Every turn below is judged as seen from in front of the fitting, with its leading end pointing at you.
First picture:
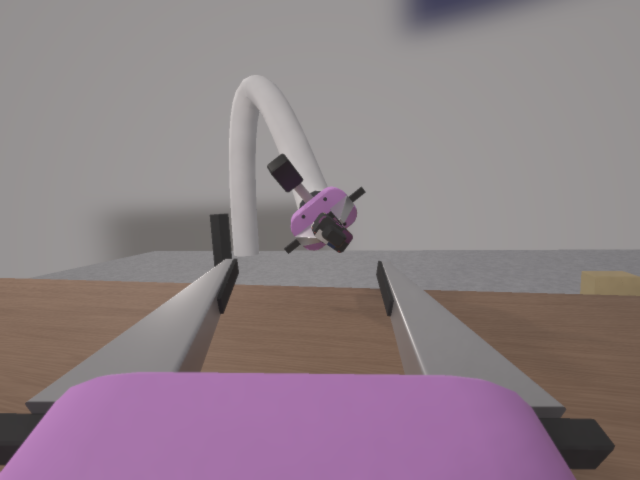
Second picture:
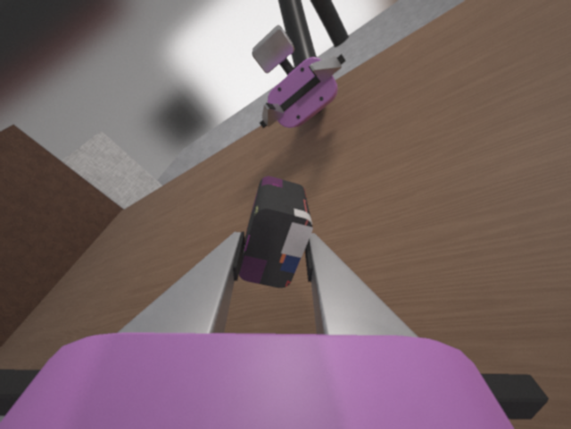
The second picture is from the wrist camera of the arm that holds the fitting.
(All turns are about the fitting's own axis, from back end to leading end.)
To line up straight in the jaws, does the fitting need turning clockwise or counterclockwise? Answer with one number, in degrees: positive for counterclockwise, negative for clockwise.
-15
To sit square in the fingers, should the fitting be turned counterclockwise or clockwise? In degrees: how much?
Clockwise, 15°
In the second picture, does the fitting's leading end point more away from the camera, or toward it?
Away
